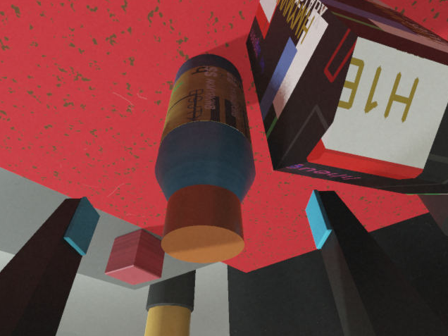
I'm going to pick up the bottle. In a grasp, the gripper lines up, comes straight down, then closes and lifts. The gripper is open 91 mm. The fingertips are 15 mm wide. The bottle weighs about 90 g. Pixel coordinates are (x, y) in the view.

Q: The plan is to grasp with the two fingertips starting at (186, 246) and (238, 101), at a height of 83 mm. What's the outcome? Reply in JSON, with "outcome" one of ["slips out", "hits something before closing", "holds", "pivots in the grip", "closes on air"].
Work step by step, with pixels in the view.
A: Way in: clear.
The fingers overlap it by 22 mm from their tips.
Width at the pads: 31 mm
Once gripped, the pads press on it about 30° from head-on.
Weight: about 90 g
Center of mass: (207, 135), 0 mm horizontally from the middle of where it's gripped
The pads can hold that.
Answer: {"outcome": "holds"}
